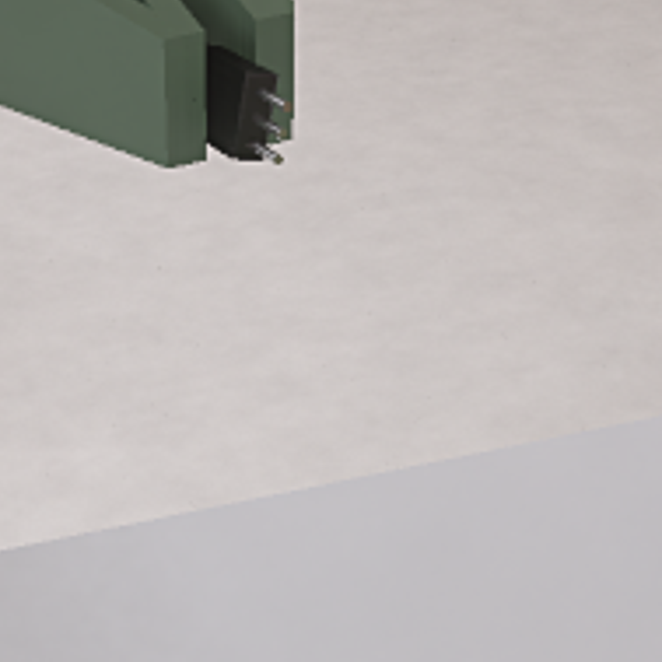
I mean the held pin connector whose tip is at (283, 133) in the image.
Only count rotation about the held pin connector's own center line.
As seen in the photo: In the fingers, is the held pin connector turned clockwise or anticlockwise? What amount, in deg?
17 degrees clockwise
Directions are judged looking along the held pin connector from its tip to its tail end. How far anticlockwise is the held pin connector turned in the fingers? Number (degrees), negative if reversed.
-17
